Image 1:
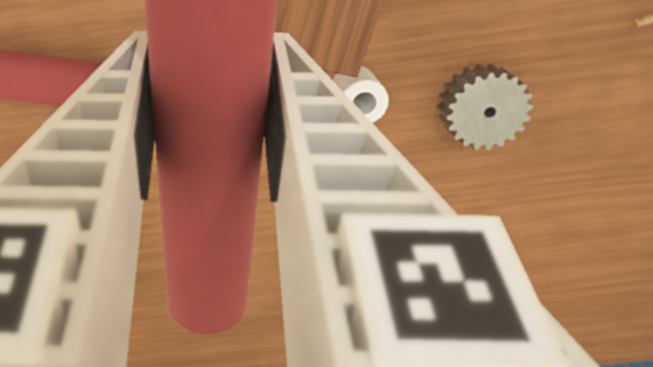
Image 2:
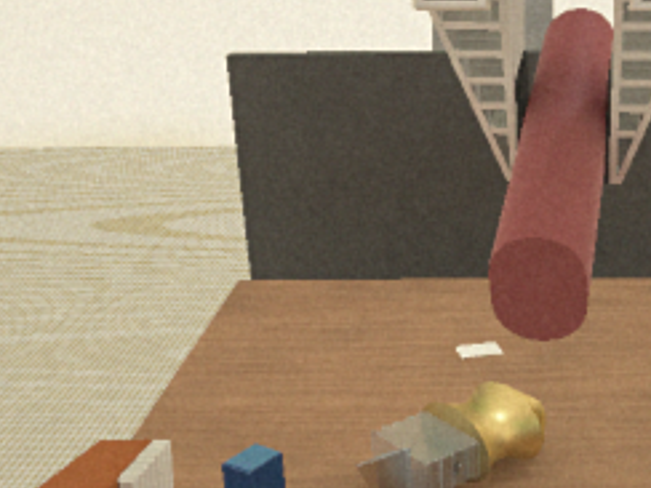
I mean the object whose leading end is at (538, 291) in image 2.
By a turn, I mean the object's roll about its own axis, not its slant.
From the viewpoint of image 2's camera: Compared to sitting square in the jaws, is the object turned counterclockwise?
Yes
